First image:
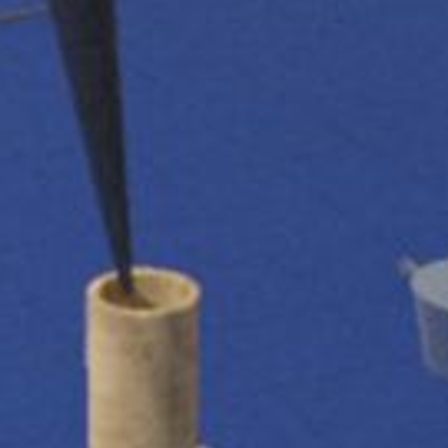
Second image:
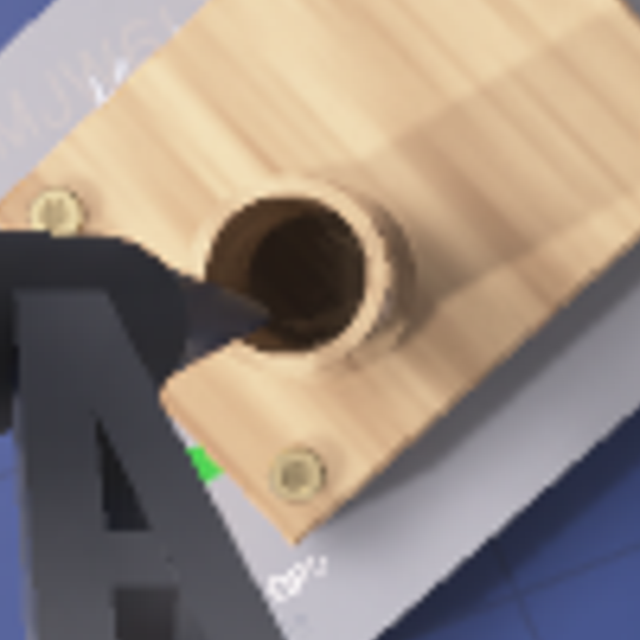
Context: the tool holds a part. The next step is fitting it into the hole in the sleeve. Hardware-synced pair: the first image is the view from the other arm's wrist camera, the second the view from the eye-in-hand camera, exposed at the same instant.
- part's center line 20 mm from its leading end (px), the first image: (107, 165)
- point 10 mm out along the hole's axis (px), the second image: (279, 273)
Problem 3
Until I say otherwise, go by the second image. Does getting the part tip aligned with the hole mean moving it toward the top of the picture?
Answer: yes
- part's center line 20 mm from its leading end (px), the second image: (205, 318)
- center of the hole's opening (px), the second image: (286, 275)
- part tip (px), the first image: (127, 293)
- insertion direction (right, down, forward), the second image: [0.21, -0.05, 0.98]
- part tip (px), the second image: (258, 315)
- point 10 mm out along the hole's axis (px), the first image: (142, 228)
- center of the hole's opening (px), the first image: (142, 291)
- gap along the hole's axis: 1.2 mm
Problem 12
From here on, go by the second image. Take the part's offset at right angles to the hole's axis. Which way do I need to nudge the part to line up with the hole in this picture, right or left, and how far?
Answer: Right, 2.2 mm
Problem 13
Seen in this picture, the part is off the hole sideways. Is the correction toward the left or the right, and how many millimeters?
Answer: Toward the right, 2.2 mm
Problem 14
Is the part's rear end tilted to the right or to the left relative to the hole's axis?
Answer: left
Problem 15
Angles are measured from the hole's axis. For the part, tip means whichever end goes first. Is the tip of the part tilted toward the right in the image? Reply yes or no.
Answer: yes
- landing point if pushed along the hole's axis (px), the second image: (259, 314)
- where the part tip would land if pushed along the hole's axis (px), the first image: (127, 301)
